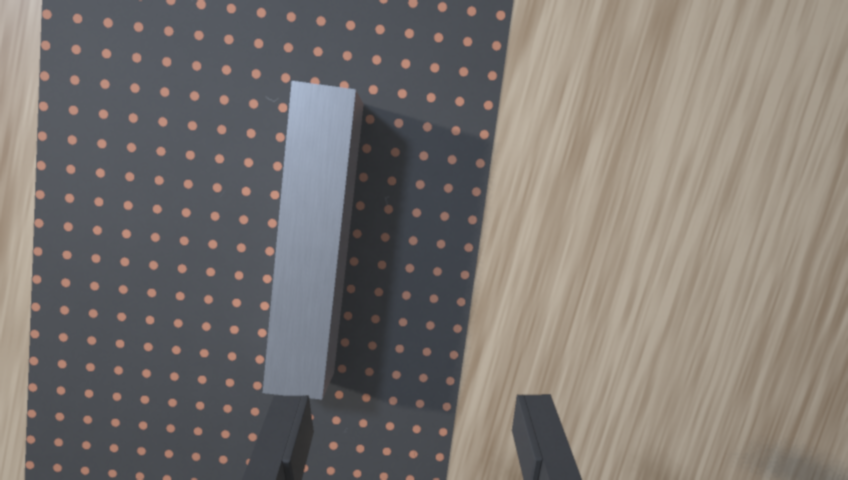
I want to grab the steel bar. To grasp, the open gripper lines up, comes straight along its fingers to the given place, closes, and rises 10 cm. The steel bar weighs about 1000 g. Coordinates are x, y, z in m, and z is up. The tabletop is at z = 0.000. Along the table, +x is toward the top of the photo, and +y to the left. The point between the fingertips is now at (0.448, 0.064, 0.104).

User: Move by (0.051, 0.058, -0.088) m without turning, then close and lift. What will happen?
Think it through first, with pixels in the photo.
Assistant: Open fingertips: (233, 228) and (361, 229)
Their height above the table: 0.016 m
Way in: clear.
The fingers overlap it by 0.019 m from their tips.
Width at the pads: 0.029 m
Once gripped, the pads press on it head-on.
Weight: about 1000 g
Center of mass: (315, 242)
The pads can hold that.
Answer: It's held firmly, and lifts cleanly.
